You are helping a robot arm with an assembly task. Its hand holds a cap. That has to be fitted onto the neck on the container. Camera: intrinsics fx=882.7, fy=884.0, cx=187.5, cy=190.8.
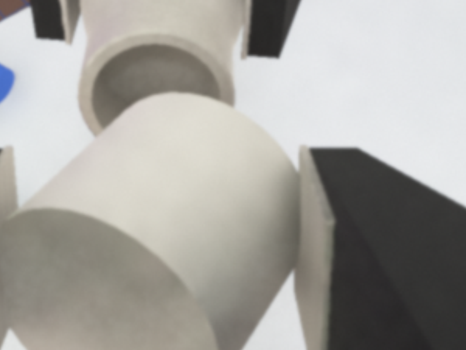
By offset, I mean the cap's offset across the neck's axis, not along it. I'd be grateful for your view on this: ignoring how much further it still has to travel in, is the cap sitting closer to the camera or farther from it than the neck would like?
farther
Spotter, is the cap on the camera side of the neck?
No
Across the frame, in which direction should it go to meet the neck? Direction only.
left
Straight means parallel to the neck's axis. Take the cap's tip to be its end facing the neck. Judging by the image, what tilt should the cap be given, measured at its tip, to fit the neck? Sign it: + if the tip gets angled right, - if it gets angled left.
-27°
